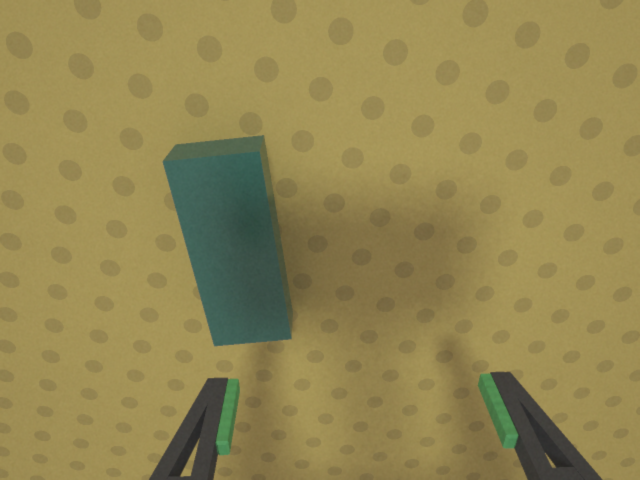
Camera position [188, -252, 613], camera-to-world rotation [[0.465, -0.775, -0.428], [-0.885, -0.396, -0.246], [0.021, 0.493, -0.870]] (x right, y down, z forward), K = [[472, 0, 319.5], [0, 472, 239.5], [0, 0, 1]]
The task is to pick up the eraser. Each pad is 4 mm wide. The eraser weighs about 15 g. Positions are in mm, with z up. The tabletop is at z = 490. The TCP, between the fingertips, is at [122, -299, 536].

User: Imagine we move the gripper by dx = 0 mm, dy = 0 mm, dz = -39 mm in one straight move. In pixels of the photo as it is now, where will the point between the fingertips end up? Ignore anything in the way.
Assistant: [347, 282]

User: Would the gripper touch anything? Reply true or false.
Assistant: true

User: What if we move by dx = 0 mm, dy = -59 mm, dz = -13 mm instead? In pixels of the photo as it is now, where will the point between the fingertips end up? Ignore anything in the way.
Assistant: [536, 413]

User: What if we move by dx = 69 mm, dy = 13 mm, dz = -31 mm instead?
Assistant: [455, 44]
